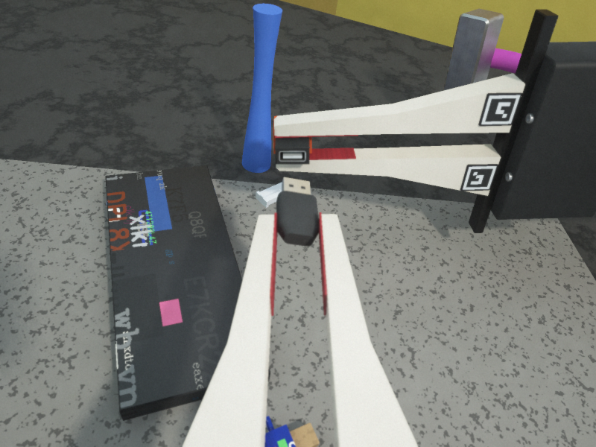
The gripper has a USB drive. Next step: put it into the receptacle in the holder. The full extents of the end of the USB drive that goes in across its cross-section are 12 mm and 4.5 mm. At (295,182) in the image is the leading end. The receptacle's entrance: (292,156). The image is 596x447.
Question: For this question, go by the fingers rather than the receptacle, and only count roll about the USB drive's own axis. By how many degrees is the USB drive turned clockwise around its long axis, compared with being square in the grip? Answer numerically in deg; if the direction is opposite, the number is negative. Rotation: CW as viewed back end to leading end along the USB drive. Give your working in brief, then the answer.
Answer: Across its leading end, its midline runs from (282,180) to (308,185)
Square in the fingers, that would run from (282,183) to (308,182)
So it's rolled about 14° clockwise
So: 14
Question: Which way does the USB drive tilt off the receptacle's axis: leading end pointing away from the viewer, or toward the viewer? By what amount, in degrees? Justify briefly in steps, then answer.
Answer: If it were straight, the USB drive would be seen about 34° from end-on
It's seen about 37° from end-on
Its back end leans 37 - 34 = 3° away from the viewer, so its leading end points toward the viewer
So: toward, 3 degrees
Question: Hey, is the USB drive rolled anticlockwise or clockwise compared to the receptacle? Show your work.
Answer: Across its leading end, its midline runs from (282,180) to (308,185)
Matched to the receptacle, that would run from (282,183) to (308,182)
So it's rolled about 14° clockwise
So: clockwise
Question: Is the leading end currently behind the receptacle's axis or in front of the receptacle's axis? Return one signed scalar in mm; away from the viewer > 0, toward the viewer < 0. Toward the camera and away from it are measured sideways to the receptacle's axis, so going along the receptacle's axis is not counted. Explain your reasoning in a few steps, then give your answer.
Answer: Leading end at (295,182), receptacle at (292,156)
Gap along the axis ≈ 29.5 mm
Pushed straight in, it lands at (295,149)
Its miss has a component of 6.9 px toward the viewer
Scale that way ≈ 1.74 px/mm
Offset = 6.9 / 1.74 = 4.0 mm
So: -4.0
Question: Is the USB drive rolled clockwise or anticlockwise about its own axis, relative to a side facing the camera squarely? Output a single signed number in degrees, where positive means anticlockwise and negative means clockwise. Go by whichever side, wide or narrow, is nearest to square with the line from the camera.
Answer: -16
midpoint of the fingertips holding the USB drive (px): (297,222)
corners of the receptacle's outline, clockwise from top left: (279,152), (304,151), (304,160), (280,160)
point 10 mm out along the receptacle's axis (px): (292,166)
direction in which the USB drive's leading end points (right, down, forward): [-0.04, -0.67, 0.74]
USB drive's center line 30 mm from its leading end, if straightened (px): (295,225)
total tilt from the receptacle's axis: 3 degrees
